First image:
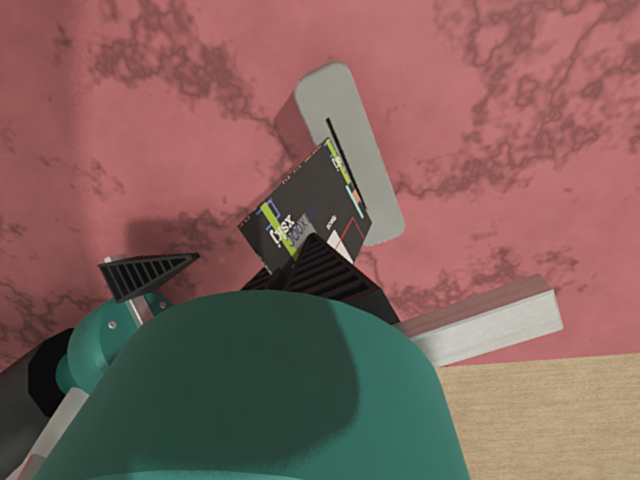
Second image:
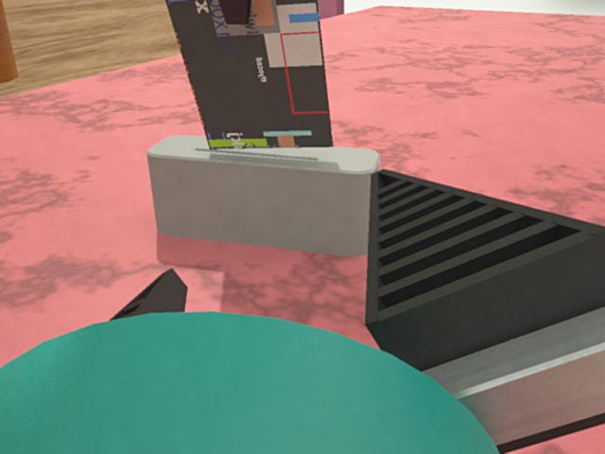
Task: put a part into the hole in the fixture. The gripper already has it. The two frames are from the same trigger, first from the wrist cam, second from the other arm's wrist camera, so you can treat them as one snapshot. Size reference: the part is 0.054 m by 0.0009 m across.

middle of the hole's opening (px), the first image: (347, 167)
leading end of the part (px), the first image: (351, 182)
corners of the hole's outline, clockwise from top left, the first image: (325, 120), (329, 118), (366, 208), (363, 210)
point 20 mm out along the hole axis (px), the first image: (348, 180)
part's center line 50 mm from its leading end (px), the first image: (318, 232)
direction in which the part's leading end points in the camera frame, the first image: [0.35, -0.56, 0.75]
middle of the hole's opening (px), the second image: (255, 153)
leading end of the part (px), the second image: (270, 147)
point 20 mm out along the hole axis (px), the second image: (253, 108)
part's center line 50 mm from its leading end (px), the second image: (248, 38)
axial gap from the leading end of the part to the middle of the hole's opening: 0.0036 m
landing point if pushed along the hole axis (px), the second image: (270, 155)
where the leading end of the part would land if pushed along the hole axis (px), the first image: (350, 179)
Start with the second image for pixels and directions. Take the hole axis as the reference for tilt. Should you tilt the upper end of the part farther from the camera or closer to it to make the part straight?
farther
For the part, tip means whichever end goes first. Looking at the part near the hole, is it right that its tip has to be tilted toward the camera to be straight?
Yes
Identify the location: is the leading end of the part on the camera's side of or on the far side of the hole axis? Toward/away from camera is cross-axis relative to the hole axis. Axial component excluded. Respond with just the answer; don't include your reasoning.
camera's side
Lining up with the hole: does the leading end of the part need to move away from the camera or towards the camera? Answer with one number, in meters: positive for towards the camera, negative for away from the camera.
-0.0031
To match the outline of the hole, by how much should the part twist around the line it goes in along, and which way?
Clockwise, 5°.
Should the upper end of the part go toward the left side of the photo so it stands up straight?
No
